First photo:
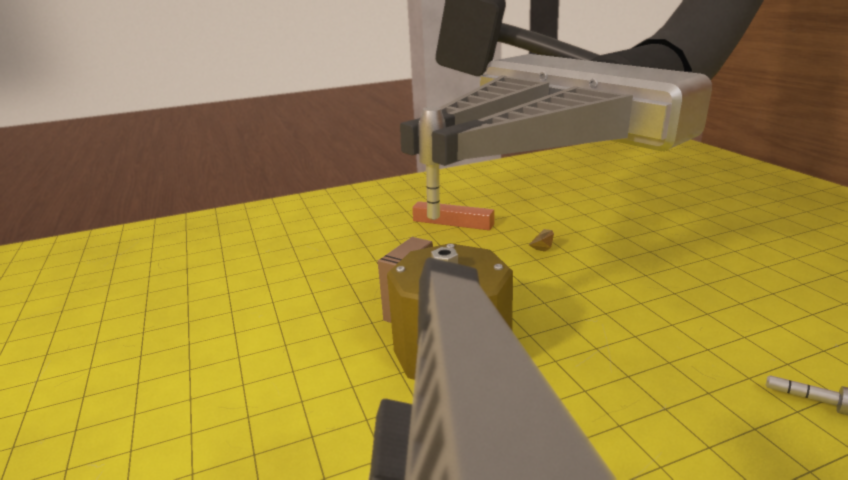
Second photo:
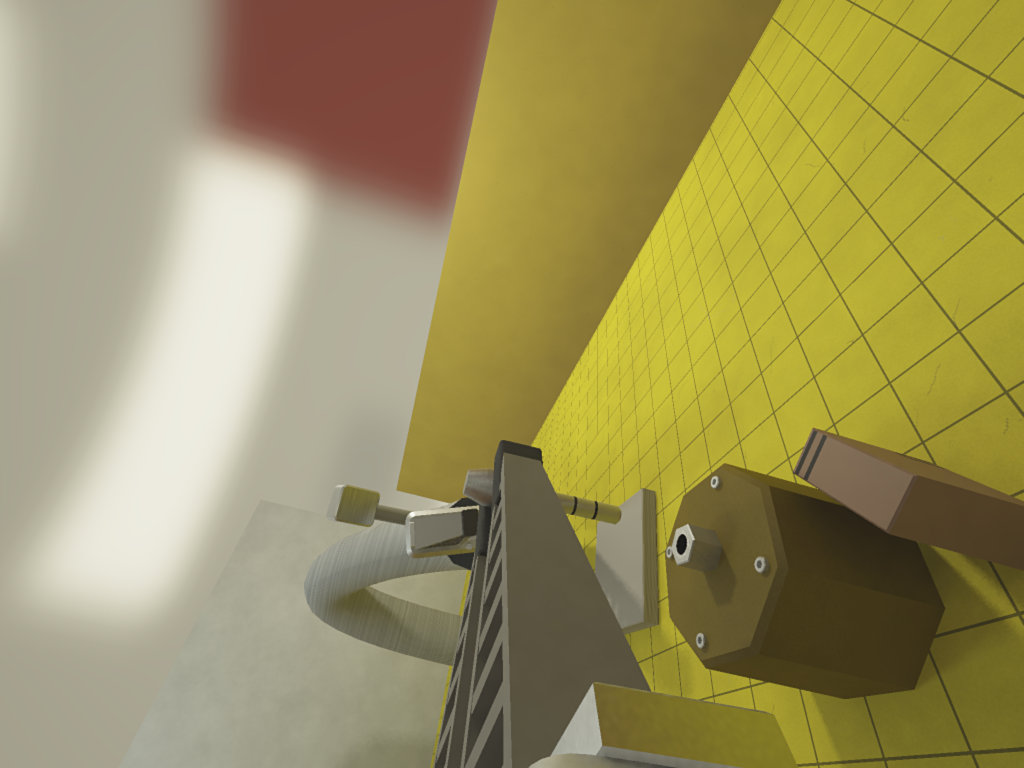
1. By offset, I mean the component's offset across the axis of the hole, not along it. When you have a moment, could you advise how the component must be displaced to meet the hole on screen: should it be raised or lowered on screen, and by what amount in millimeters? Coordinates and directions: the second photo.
Lowered, 4.1 mm

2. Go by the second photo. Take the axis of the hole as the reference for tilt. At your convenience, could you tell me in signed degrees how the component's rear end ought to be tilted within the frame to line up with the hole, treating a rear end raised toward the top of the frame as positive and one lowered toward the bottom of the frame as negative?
+2°

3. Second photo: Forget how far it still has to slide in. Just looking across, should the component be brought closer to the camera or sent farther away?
closer
